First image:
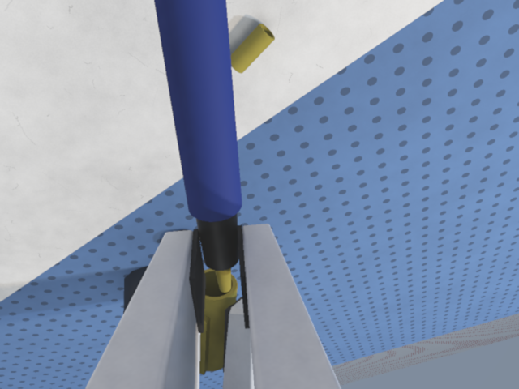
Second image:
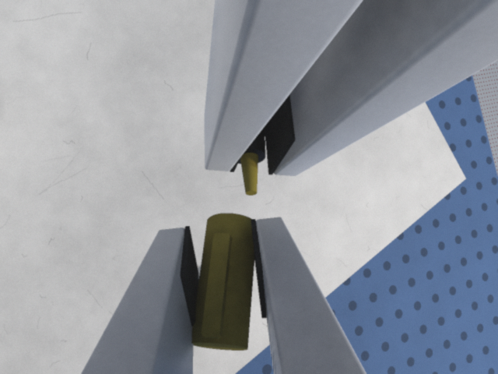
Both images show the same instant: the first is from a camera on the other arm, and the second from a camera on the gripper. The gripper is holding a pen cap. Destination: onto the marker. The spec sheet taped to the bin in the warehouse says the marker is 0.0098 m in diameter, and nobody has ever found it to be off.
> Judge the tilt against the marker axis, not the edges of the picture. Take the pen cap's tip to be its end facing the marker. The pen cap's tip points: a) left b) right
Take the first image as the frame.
b
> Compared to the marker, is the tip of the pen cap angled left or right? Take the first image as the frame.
Right.
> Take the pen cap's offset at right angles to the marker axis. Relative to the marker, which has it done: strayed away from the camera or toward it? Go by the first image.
away
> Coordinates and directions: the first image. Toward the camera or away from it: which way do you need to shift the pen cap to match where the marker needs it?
Toward
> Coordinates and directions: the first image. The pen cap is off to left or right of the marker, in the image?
Left
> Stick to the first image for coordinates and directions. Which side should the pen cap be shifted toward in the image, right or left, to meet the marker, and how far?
Right, 3 mm
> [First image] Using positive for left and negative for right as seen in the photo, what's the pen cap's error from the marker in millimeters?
+3 mm
